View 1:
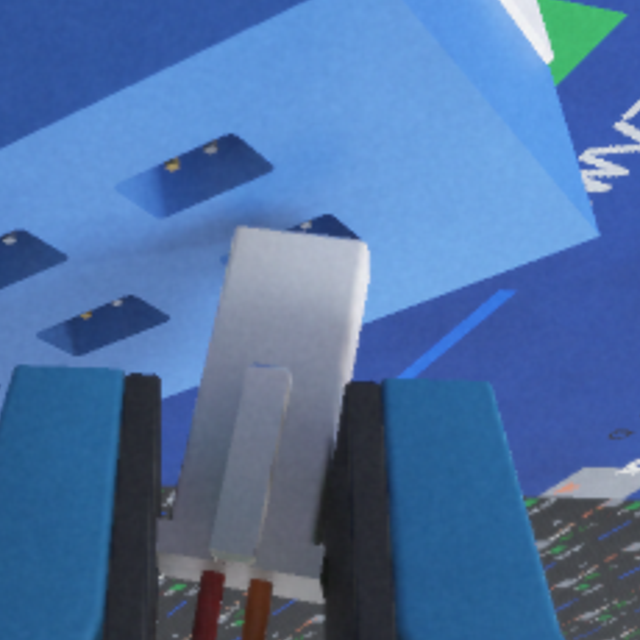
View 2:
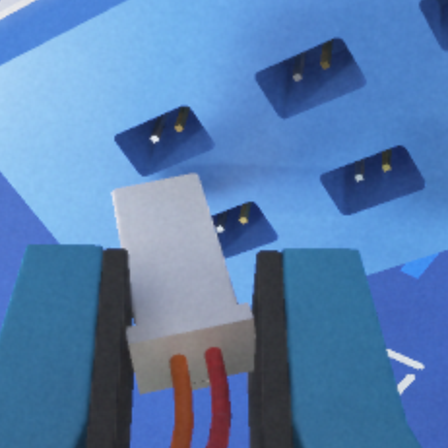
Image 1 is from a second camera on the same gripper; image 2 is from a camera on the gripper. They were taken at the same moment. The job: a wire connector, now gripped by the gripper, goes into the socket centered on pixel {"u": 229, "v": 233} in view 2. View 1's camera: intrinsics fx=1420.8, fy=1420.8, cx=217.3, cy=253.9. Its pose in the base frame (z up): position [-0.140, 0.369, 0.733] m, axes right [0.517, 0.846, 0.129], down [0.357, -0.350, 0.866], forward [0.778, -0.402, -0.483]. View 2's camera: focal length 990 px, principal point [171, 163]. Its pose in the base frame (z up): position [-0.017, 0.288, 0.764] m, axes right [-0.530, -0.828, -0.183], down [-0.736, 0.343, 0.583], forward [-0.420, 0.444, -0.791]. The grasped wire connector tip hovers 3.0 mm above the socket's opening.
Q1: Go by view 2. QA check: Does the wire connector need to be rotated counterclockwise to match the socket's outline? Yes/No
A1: Yes
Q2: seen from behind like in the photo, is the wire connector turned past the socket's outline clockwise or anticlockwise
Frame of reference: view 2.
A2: clockwise
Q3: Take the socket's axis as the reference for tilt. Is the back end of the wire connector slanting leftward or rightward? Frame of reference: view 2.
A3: It slants rightward.
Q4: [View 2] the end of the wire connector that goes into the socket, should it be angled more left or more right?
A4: right
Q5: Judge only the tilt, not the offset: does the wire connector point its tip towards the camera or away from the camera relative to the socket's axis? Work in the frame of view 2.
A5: Away
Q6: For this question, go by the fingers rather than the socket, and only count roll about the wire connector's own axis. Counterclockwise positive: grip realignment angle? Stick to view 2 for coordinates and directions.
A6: -8°
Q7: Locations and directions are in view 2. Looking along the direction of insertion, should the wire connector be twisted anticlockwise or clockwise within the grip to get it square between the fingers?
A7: clockwise
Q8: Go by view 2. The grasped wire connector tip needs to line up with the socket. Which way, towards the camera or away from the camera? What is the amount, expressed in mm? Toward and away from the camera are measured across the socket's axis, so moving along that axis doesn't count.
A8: 4.3 mm away
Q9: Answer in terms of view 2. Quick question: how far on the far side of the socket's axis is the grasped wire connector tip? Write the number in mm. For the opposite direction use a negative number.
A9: -4.3
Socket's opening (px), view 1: [194, 177]
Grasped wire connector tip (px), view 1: [303, 249]
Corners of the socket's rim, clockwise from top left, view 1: [109, 186], [232, 131], [278, 169], [159, 220]
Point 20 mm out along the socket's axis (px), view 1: [235, 465]
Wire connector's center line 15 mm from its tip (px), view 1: [262, 456]
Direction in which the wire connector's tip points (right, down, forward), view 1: [0.20, -0.88, 0.43]
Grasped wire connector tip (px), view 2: [158, 201]
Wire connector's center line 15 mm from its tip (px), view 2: [180, 295]
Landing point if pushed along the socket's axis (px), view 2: [163, 183]
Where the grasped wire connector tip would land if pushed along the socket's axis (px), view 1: [297, 212]
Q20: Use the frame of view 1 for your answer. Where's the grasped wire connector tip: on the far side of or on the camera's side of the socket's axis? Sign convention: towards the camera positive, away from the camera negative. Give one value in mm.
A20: -6.6
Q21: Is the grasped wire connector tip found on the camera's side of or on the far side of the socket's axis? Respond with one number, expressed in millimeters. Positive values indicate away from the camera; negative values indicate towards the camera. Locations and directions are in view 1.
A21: 6.6
